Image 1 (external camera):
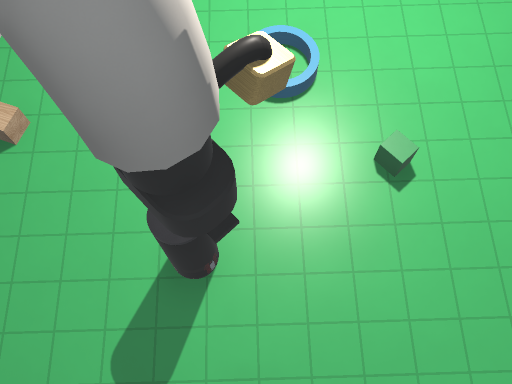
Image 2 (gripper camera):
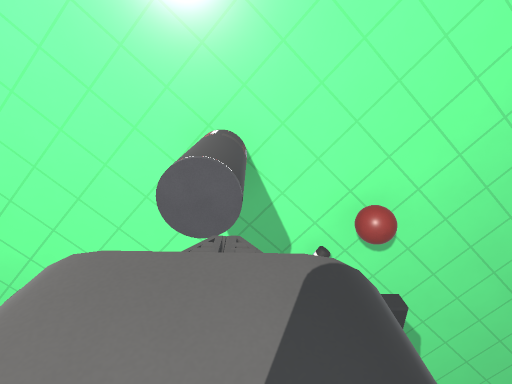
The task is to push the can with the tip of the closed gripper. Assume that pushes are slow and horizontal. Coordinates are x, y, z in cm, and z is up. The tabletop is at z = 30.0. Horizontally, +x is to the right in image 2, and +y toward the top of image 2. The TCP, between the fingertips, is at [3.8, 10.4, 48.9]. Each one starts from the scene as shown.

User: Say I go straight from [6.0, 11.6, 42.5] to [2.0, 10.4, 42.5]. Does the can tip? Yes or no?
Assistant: Yes

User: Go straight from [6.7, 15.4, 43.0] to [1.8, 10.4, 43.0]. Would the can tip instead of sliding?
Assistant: Yes
